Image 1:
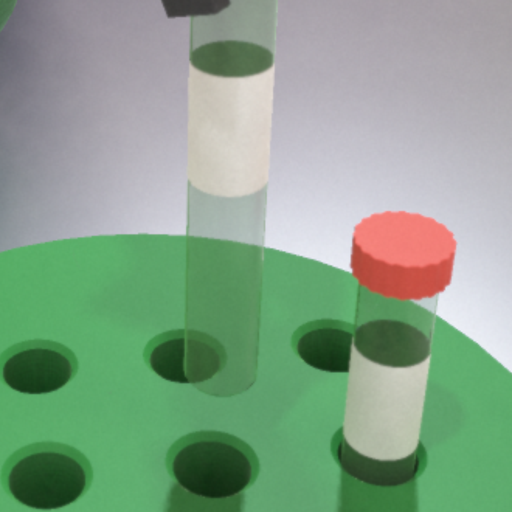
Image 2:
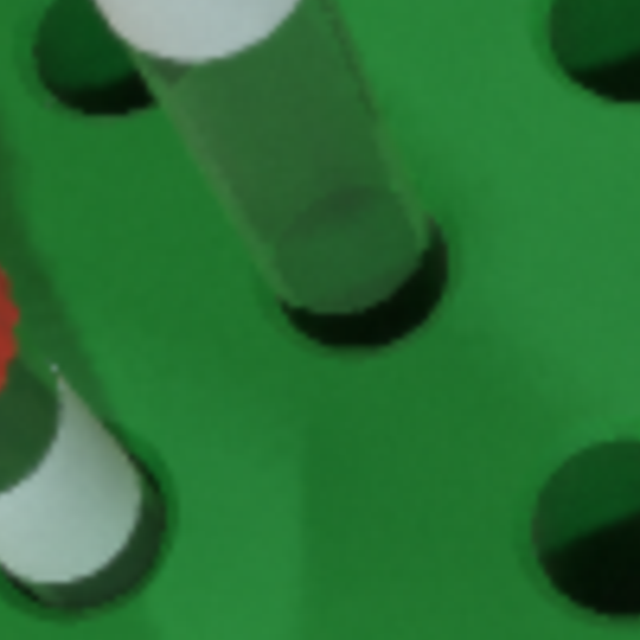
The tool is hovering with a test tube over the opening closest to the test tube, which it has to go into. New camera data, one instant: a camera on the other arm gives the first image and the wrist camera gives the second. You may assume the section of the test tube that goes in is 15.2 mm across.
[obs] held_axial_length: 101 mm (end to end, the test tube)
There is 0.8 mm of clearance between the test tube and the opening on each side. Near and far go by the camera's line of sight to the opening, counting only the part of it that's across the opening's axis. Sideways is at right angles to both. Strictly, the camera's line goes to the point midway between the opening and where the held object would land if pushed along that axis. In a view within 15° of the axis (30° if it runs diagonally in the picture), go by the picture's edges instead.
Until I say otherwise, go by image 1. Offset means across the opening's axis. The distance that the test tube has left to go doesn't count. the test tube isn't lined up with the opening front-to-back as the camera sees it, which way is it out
back, away from the camera
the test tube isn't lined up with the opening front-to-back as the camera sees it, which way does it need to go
forward, toward the camera
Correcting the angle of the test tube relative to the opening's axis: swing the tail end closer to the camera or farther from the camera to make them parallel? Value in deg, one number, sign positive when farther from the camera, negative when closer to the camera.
0
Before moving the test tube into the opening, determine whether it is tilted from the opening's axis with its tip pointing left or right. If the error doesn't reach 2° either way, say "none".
none
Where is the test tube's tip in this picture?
(220,374)
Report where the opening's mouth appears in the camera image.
(212,463)
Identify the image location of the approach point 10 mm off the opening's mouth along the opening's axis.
(213,428)
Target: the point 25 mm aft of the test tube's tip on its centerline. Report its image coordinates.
(223,279)
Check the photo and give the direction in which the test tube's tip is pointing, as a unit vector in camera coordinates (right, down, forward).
[0.07, 0.86, 0.50]
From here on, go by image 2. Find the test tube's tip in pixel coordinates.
(341,236)
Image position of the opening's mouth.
(356,261)
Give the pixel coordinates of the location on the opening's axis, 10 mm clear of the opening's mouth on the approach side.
(336,219)
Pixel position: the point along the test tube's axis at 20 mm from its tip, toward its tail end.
(292,140)
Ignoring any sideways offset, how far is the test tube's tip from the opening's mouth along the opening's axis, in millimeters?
20 mm
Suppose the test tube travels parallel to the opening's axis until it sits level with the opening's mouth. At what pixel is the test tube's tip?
(380,318)
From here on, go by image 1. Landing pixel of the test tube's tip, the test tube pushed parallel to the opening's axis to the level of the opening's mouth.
(217,443)
